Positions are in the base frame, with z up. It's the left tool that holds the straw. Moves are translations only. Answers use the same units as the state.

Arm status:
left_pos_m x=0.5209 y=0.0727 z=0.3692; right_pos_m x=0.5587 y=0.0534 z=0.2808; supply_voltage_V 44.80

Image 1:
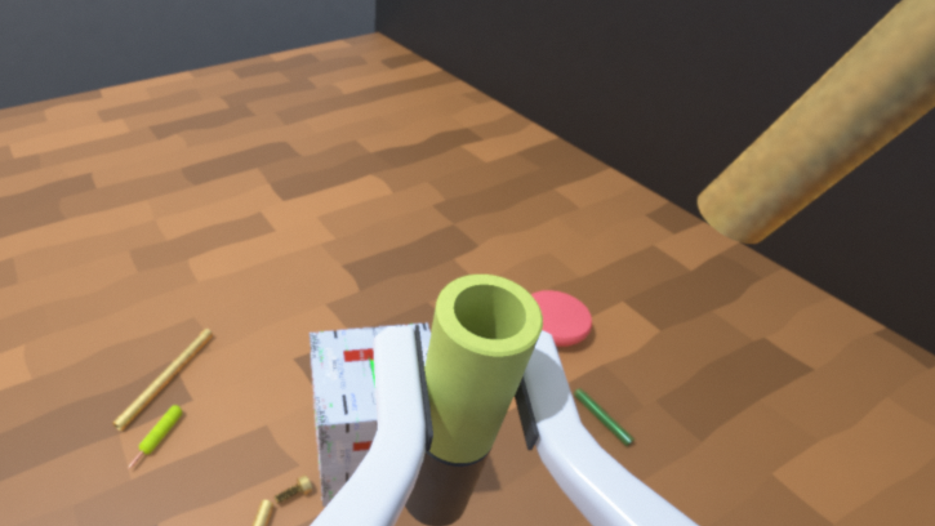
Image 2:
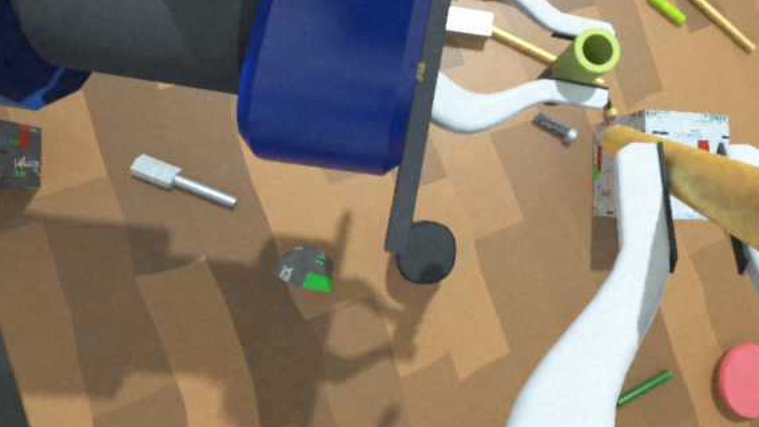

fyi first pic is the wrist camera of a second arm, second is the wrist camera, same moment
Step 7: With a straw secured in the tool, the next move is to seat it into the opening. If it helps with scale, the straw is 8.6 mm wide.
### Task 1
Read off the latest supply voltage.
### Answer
44.80 V

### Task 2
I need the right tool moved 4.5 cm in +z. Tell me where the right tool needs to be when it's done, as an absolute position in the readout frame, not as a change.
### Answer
x=0.5587 y=0.0534 z=0.3258
